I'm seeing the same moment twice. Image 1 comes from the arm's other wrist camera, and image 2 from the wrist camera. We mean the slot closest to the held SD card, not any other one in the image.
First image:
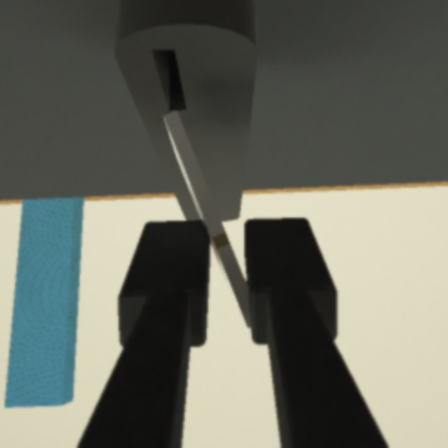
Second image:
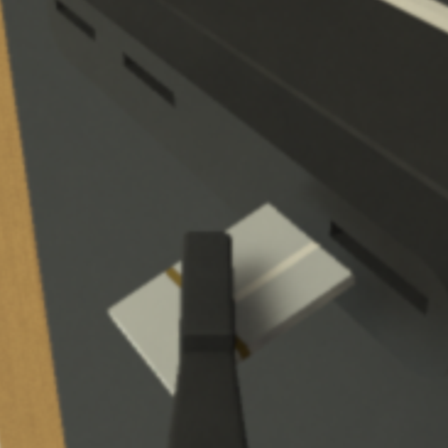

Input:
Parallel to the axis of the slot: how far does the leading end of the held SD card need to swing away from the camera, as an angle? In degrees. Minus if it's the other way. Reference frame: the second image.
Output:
13

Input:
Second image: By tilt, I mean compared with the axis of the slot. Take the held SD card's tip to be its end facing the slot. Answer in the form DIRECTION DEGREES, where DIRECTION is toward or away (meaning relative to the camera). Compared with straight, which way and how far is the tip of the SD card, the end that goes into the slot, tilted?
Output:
toward 13

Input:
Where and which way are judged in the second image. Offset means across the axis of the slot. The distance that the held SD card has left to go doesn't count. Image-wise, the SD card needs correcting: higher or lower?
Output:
Lower

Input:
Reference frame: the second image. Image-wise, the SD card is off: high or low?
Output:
High

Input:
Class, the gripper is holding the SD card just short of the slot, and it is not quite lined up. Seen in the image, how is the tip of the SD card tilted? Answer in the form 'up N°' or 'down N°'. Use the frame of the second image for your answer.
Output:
up 17°

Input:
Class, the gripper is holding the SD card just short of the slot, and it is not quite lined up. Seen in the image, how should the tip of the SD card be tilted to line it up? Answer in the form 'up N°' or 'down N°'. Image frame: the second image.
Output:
down 17°

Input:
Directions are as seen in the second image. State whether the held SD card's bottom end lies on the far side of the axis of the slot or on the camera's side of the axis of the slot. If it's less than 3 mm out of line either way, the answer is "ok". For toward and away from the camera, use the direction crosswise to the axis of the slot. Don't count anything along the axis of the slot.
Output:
far side

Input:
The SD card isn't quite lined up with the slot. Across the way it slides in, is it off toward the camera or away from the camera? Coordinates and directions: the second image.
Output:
away

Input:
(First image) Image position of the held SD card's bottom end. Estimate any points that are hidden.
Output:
(176, 135)

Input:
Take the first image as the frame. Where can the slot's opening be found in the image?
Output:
(171, 83)

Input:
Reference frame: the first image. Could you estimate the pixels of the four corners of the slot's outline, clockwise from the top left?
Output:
(151, 49), (174, 49), (186, 110), (168, 110)

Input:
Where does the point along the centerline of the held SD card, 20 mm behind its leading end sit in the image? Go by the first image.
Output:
(221, 250)

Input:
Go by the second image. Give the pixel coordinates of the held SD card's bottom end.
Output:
(310, 240)

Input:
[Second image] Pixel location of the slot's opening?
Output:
(375, 265)

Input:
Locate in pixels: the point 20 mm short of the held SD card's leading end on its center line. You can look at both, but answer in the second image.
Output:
(206, 311)

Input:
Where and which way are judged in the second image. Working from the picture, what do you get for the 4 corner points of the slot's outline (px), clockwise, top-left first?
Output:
(330, 219), (428, 298), (425, 316), (329, 236)

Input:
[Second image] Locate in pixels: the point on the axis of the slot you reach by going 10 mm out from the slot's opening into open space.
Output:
(320, 283)

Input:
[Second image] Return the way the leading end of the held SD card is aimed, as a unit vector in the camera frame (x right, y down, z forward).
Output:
[0.82, -0.55, 0.15]

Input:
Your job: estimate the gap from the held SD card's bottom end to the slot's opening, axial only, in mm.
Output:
5.0

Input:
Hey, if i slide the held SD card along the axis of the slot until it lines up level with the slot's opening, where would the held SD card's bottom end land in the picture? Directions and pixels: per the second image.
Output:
(336, 232)

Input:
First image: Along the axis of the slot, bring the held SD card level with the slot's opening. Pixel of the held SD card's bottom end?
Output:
(176, 107)

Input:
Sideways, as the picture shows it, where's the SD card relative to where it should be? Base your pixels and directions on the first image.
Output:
Too far right

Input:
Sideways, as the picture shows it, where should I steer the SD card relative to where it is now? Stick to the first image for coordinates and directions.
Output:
Further left
